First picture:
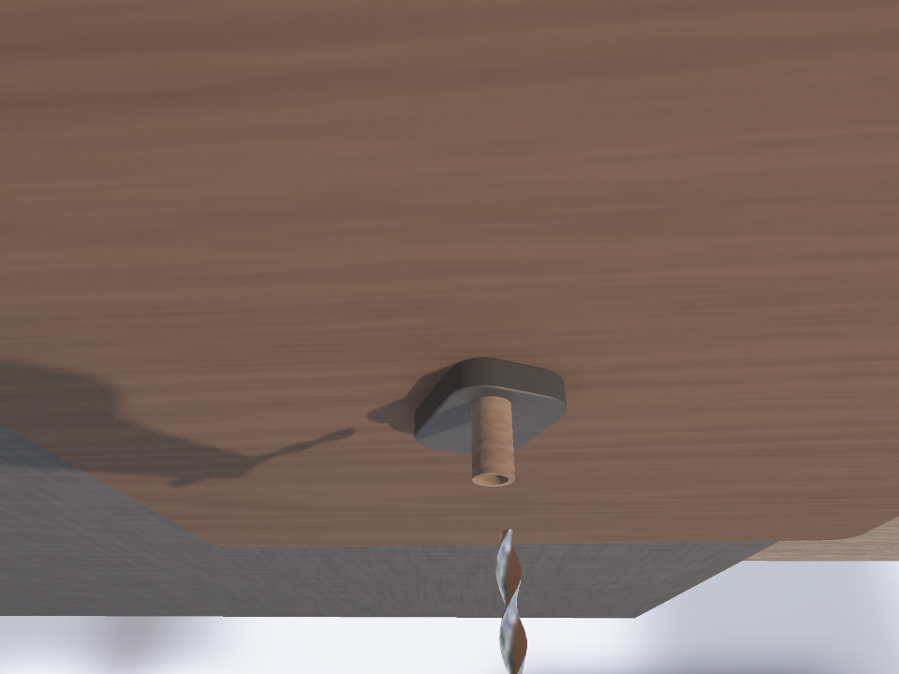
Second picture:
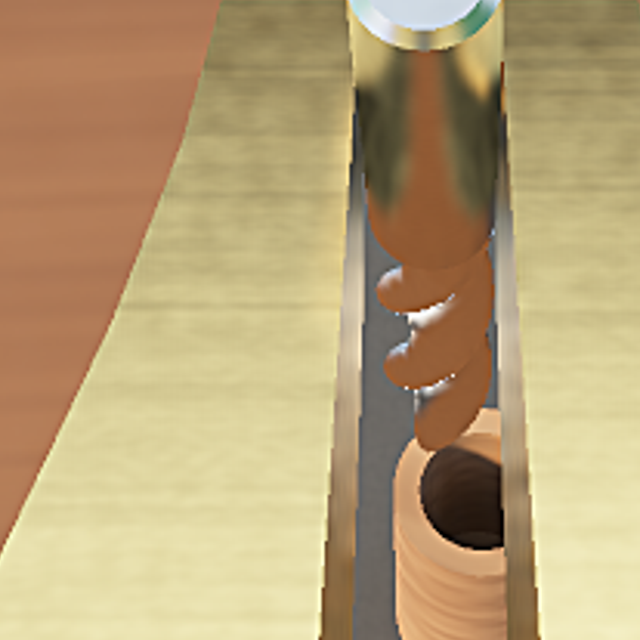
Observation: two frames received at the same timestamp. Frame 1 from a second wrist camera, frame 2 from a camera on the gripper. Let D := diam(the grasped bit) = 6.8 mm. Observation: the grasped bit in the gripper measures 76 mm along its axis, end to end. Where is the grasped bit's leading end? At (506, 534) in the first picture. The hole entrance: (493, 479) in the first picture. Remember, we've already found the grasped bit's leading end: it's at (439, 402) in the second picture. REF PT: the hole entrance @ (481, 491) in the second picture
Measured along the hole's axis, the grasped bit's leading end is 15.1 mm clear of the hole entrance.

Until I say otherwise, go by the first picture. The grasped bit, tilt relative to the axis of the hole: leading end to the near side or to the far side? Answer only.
Far side
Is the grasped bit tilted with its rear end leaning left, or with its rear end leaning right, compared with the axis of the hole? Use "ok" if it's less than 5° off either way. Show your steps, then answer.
Leading end at (506, 534)
30 mm back along its center line: (514, 655)
If it were straight, that would be at (511, 658)
The difference has a component of 2.6 px right
At about 4.13 px/mm, that's 2.6 / 4.13 = 0.6 mm
Its rear end leans asin(0.6 / 30) = 1° that way, so its leading end points left
Final answer: ok
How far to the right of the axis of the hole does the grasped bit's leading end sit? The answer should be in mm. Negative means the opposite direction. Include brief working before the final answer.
Leading end at (506, 534), hole at (493, 479)
Gap along the axis ≈ 15.1 mm
Pushed straight in, it lands at (504, 479)
Its miss has a component of 10.6 px right
Scale that way ≈ 3.5 px/mm
Offset = 10.6 / 3.5 = 3.0 mm
Final answer: +3.0
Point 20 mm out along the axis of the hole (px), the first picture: (495, 552)
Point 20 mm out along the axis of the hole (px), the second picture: (486, 372)
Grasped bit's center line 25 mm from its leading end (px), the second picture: (435, 297)
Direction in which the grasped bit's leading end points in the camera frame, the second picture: [0.01, 0.40, 0.91]
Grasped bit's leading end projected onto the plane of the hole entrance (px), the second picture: (438, 490)
